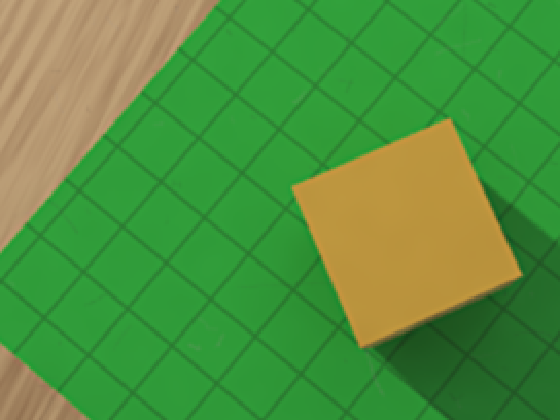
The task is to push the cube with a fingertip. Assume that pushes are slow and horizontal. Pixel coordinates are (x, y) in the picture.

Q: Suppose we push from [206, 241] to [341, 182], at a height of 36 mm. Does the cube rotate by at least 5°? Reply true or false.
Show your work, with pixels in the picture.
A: In the picture, it goes mostly right.
The center of mass is at [408, 240].
The push's line passes above the center of mass.
Pushing right, above the center of mass, turns it clockwise.
Answer: true
